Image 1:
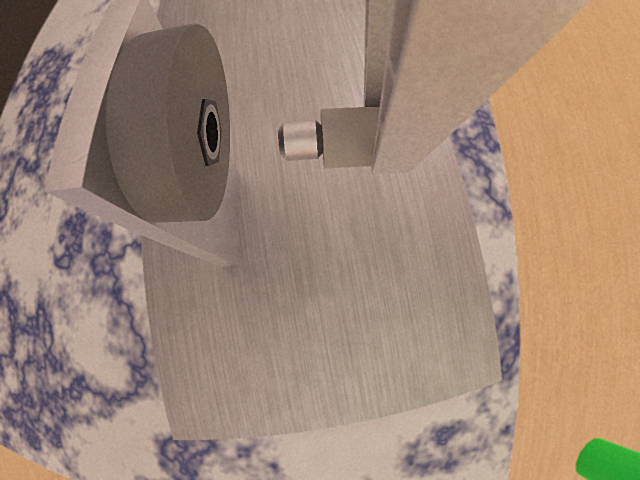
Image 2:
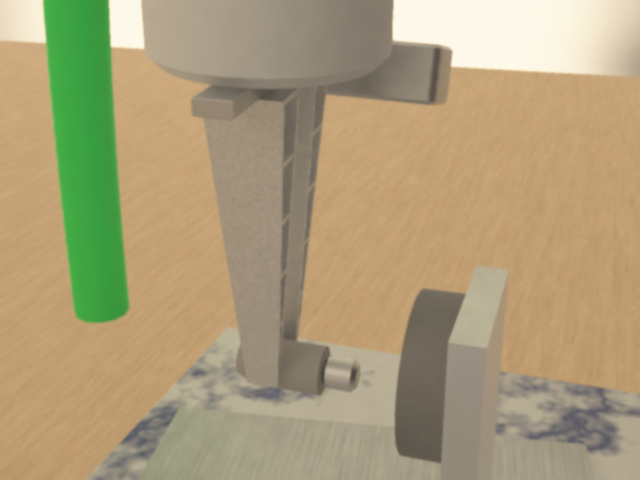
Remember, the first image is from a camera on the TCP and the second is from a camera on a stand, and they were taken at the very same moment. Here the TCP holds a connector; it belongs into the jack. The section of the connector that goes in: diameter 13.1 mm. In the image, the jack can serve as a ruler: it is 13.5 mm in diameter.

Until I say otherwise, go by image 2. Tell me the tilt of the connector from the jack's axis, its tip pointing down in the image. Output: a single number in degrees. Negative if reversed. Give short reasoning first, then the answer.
Tip at (358, 376)
30 mm back along its center line: (285, 364)
If it were straight, that would be at (286, 365)
The difference has a component of 0.7 px up in the image
At about 2.5 px/mm, that's 0.7 / 2.5 = 0.3 mm
Its back end leans asin(0.3 / 30) = 1° that way, so its tip points down in the image
Answer: 1
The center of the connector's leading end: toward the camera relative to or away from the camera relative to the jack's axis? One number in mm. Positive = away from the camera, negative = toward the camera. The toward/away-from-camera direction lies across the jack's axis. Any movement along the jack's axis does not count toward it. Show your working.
Image 2: tip at (358, 376), jack at (411, 375)
Image 1: tip at (279, 141), jack at (212, 131)
Let g be the gap along the axis, d the offset away from image 2's camera, and s the offset downward in image 2
s ≈ 3.7 mm
In image 2 it looks 20.7 mm out along the axis: 0.99 g - 0.16 d = 20.7
In image 1 it looks 4.7 mm across the axis (down is positive): 1.0 d - 0.03 s = 4.7
Solving: g = 21.7 mm, d = 4.8 mm
Answer: 4.8
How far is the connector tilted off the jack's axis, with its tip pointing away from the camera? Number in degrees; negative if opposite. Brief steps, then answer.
Tip at (358, 376)
30 mm back along its center line: (285, 364)
If it were straight, that would be at (286, 365)
The difference has a component of 1.1 px toward the camera
At about 0.74 px/mm, that's 1.1 / 0.74 = 1.5 mm
Its back end leans asin(1.5 / 30) = 3° that way, so its tip points away from the camera
Answer: 3
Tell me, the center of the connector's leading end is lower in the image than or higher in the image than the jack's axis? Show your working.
Tip at (358, 376), jack at (411, 375)
Gap along the axis ≈ 21.7 mm
Pushed straight in, it lands at (412, 385)
Its miss has a component of 9.6 px down in the image
Scale that way ≈ 2.62 px/mm
Offset = 9.6 / 2.62 = 3.7 mm
Answer: Lower
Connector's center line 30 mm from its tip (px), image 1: (370, 136)
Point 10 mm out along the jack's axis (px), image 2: (386, 371)
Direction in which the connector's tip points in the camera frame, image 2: [0.96, 0.13, -0.24]
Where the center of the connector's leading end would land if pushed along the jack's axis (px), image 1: (216, 145)
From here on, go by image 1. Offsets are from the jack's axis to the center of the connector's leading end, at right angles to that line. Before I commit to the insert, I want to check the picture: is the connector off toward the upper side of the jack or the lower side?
It's off toward the lower side in the picture.
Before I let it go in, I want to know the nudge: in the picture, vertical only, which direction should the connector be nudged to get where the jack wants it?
Up
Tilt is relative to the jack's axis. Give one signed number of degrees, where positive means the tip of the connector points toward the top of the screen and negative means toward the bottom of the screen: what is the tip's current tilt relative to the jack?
-3
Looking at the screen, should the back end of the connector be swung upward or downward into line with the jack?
downward
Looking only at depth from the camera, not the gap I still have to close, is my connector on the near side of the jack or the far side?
It's on the far side.
